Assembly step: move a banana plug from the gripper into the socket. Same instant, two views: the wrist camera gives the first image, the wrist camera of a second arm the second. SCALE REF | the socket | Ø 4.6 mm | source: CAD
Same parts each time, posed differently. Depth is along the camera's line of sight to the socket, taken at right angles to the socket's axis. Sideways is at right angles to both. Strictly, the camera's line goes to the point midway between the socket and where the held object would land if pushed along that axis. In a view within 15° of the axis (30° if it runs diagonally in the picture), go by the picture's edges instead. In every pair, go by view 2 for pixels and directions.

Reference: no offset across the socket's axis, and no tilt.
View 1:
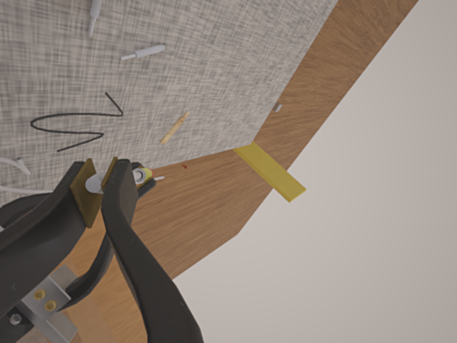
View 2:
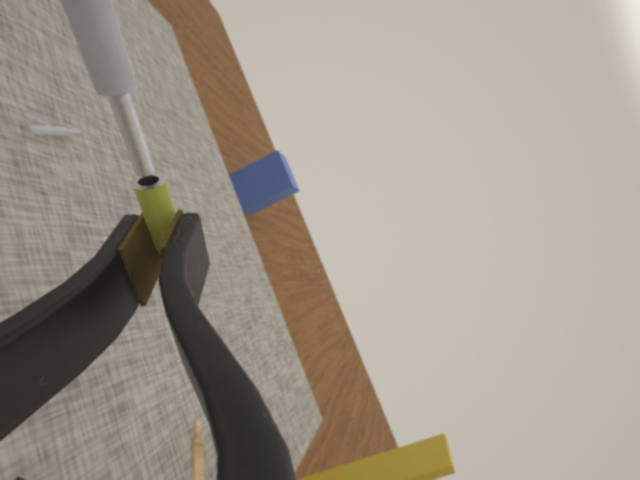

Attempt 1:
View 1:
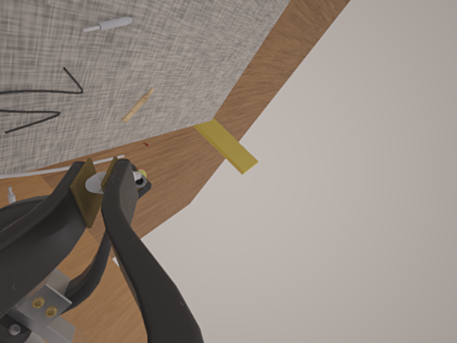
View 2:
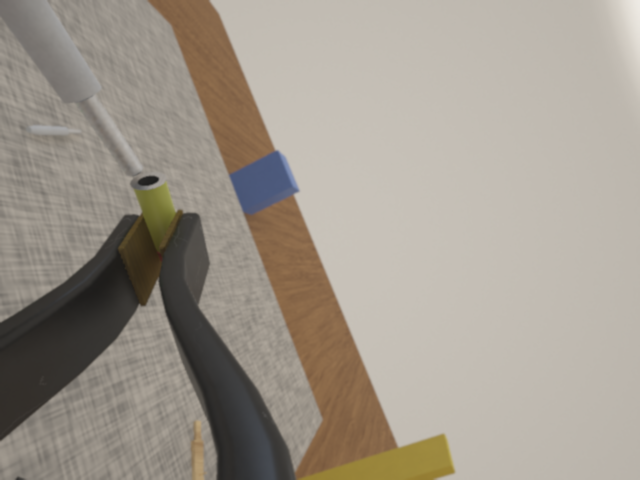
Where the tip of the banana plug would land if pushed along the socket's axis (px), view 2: (137, 177)

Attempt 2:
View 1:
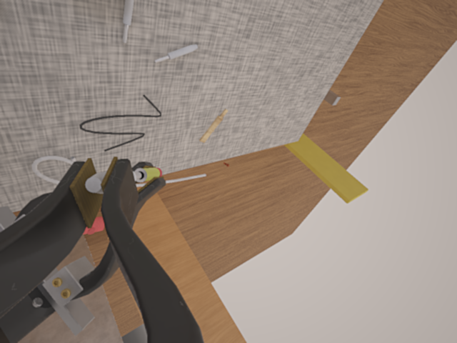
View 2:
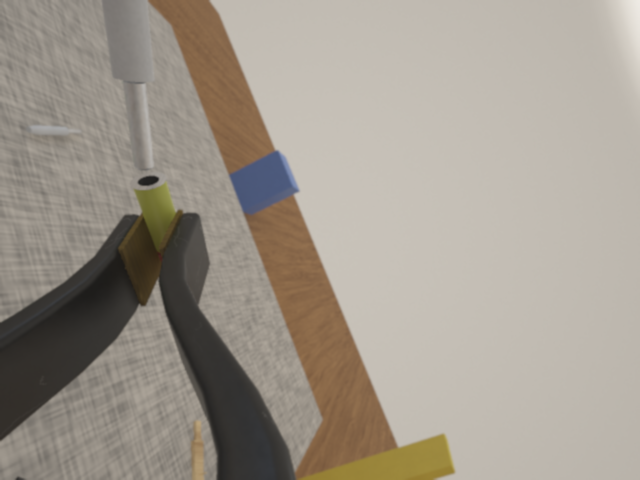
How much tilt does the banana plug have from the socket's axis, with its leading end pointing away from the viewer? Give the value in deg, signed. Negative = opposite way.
-6
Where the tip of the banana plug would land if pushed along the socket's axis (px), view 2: (148, 180)

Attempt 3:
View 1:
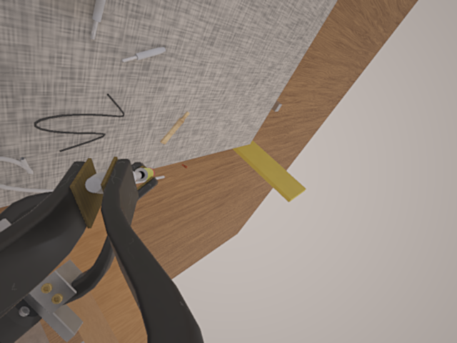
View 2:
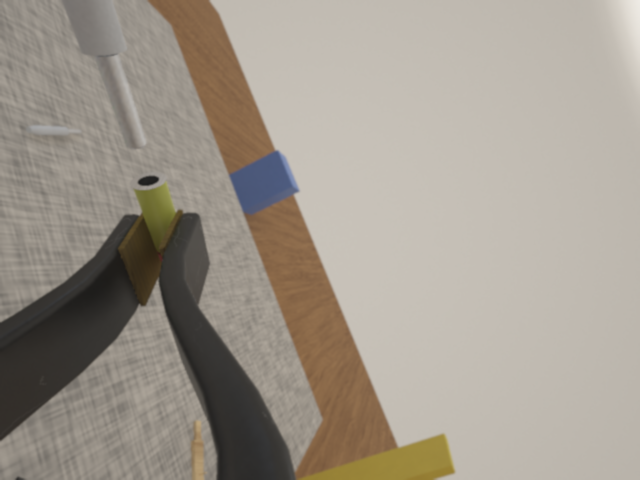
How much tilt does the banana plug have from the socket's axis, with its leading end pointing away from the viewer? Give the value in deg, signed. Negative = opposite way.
0
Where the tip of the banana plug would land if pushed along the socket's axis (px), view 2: (149, 180)

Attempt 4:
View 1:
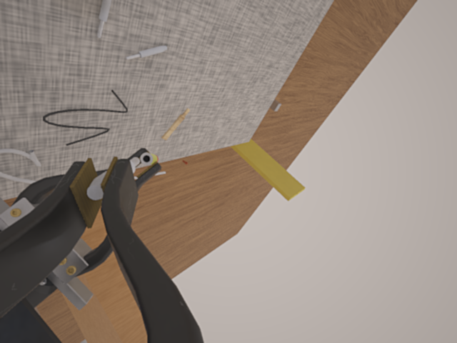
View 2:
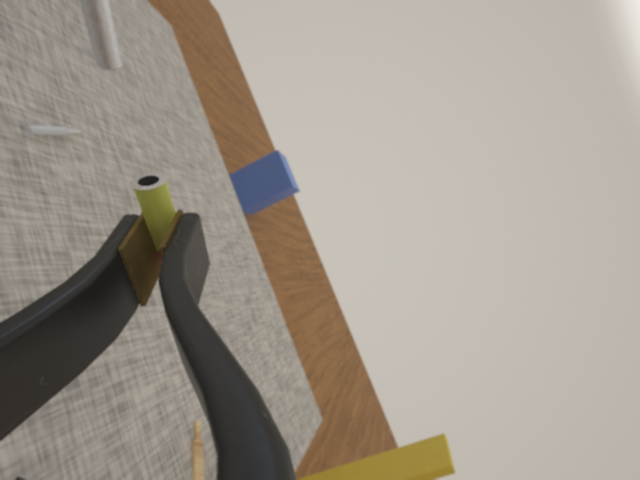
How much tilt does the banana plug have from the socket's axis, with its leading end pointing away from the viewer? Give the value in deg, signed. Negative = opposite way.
9
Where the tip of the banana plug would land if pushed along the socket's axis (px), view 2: (150, 184)

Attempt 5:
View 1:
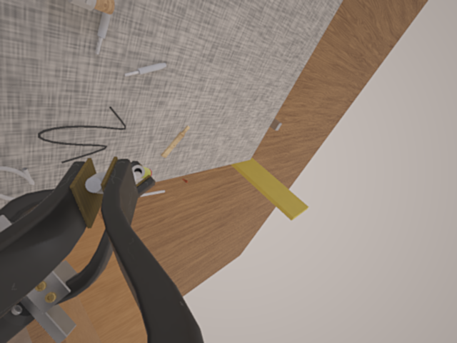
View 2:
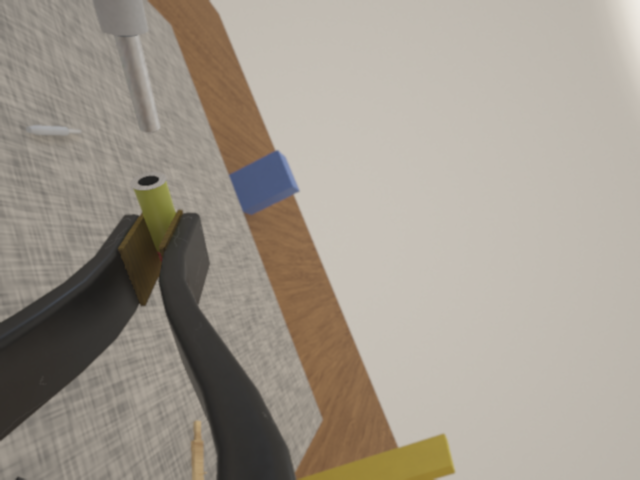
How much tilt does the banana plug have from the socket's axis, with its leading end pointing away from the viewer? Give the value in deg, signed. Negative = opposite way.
4
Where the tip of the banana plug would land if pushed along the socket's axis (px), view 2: (165, 179)
